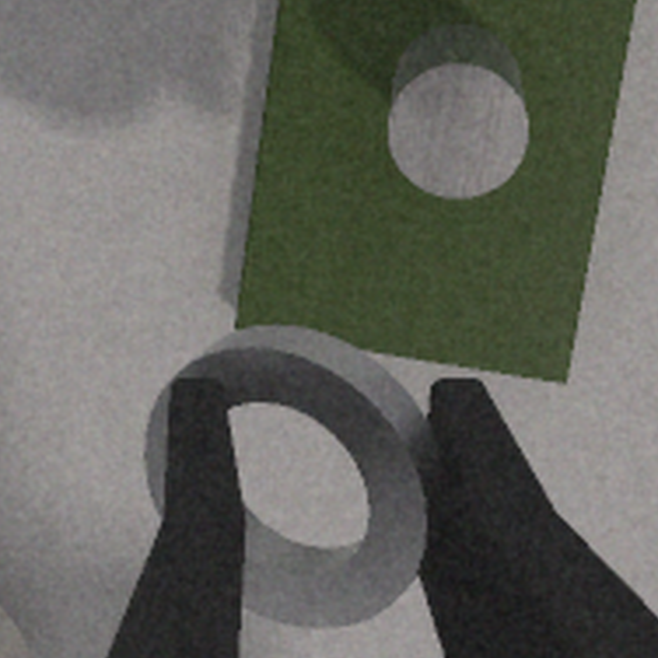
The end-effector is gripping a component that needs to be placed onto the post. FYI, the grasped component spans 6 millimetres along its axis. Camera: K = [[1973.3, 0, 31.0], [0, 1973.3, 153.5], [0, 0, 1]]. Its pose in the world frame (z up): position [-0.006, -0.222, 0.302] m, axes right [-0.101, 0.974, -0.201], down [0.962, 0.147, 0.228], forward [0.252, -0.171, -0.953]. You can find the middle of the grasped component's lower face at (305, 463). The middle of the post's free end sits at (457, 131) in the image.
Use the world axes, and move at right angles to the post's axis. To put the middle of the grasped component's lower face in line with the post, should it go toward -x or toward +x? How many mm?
-x, 27 mm

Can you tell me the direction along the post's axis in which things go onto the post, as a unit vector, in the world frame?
[0.00, 0.00, -1.00]

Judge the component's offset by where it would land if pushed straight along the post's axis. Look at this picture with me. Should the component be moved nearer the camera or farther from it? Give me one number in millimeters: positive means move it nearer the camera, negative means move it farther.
+26 mm

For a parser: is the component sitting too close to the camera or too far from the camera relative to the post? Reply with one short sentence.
It is too far from the camera.

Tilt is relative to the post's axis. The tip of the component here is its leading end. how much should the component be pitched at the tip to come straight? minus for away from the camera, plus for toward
-8.4°

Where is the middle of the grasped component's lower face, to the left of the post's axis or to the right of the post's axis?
Left

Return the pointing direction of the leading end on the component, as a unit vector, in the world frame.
[-0.15, 0.33, -0.93]

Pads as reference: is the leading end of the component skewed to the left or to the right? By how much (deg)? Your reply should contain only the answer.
Right, 31.8 deg

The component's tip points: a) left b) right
b

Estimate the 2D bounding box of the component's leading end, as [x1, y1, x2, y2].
[172, 323, 448, 598]

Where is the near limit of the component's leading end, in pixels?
(309, 327)

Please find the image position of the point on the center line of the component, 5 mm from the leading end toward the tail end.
(284, 485)

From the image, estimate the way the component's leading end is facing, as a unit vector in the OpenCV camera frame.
[0.53, -0.31, 0.79]

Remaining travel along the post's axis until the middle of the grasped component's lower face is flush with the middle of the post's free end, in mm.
Can't tell exactly from nearly end-on: about 40 to 65 mm. A side view would help.

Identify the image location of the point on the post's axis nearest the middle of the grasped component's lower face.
(459, 231)

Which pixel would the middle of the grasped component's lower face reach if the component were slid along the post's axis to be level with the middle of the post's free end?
(330, 326)
